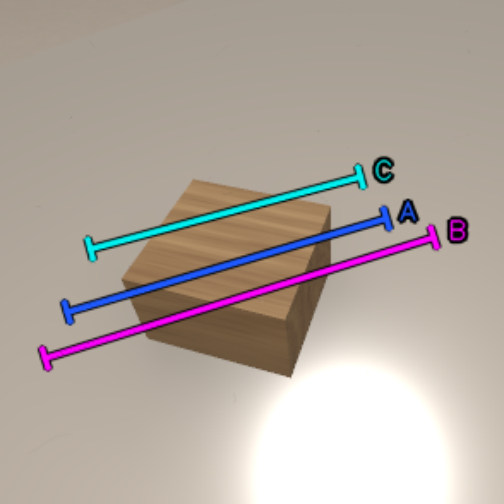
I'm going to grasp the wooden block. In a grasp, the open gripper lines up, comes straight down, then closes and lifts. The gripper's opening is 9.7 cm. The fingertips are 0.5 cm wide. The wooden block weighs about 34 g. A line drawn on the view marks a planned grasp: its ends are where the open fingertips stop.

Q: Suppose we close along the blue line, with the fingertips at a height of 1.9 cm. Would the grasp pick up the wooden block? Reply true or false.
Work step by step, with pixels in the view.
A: Open fingertips: (67, 312) and (386, 218)
Way in: clear.
The fingers overlap it by 1.0 cm from their tips.
Width at the pads: 6.1 cm
Once gripped, the pads press on it about 25° from head-on.
Weight: about 34 g
Center of mass: (239, 272), 0.1 cm horizontally from the middle of where it's gripped
The pads can hold that.
Answer: true
